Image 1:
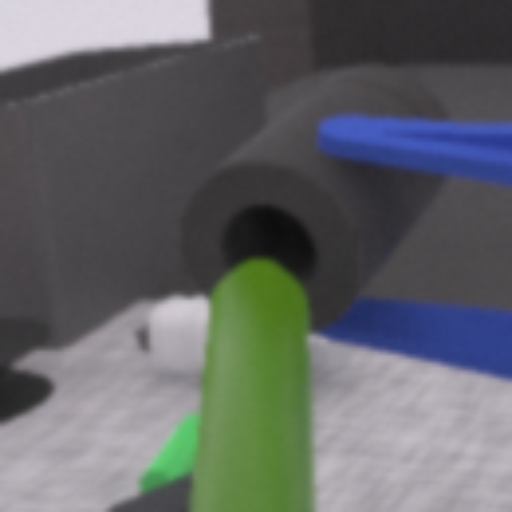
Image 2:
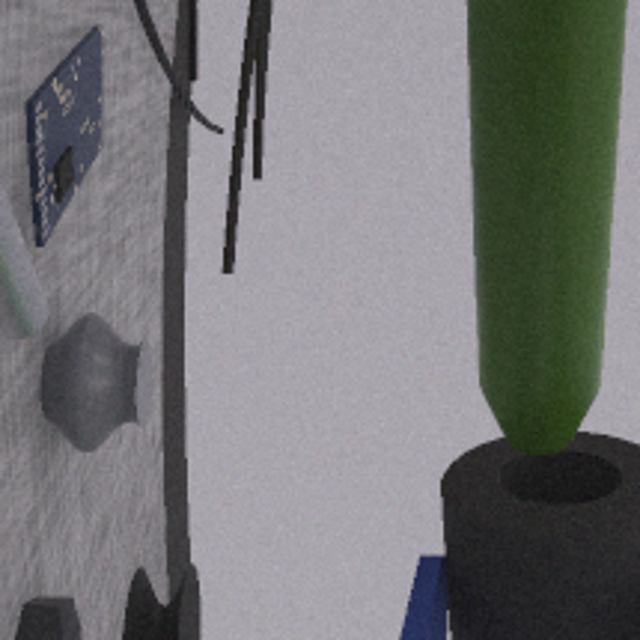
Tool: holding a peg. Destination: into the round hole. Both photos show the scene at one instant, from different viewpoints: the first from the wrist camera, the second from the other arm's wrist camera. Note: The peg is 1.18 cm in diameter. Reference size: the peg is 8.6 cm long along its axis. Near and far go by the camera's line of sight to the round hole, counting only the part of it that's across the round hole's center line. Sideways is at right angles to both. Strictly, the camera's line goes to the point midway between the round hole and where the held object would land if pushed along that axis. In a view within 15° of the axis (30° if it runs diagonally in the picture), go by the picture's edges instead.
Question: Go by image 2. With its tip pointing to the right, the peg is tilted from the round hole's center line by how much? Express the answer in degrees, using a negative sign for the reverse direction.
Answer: -1

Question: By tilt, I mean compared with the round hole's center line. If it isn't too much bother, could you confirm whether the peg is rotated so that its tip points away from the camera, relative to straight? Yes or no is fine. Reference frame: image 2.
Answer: Yes

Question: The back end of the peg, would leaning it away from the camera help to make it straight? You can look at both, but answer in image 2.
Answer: Yes

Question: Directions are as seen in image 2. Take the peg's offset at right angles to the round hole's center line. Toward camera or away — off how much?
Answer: 1 mm toward the camera.

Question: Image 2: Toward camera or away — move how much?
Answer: 1 mm away from the camera.

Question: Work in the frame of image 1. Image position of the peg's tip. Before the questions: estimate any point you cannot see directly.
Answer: [259, 286]

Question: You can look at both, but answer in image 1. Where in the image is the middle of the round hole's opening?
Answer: [268, 252]

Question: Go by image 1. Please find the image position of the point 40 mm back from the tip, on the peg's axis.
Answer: [255, 455]

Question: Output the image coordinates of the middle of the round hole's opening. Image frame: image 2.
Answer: [559, 476]

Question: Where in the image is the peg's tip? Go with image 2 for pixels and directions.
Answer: [539, 430]

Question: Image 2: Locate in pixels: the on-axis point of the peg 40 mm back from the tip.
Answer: [545, 63]

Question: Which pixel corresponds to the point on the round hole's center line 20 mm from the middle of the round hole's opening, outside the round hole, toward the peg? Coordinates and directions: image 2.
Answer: [559, 291]

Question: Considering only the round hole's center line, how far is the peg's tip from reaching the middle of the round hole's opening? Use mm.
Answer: 6 mm

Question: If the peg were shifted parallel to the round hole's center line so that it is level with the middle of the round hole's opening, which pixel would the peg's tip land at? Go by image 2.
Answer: [539, 480]

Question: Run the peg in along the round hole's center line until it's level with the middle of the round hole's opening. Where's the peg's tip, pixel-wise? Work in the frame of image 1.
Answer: [276, 268]
